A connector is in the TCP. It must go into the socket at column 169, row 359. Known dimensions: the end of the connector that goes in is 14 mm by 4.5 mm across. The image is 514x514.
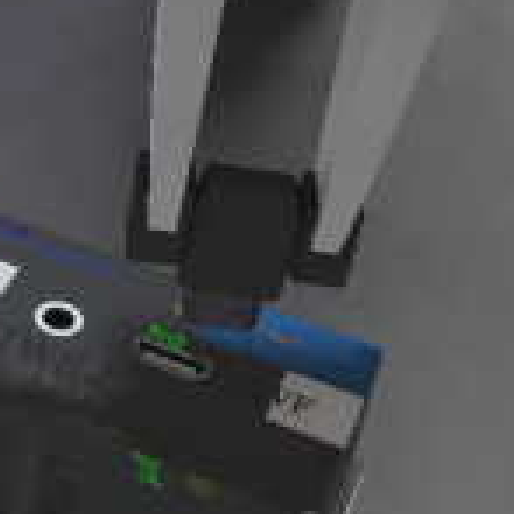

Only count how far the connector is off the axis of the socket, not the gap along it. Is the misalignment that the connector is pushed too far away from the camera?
No
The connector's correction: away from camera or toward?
Away from the camera.
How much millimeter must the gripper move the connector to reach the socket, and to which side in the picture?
7.5 mm to the left
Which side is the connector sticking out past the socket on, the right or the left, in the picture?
right
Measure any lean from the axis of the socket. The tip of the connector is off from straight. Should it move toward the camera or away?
away
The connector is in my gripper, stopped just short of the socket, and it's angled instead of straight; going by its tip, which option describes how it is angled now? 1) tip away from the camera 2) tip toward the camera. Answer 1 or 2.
2
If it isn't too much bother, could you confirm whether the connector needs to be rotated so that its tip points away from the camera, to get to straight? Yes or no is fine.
Yes
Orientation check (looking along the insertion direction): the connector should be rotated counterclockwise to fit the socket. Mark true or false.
False
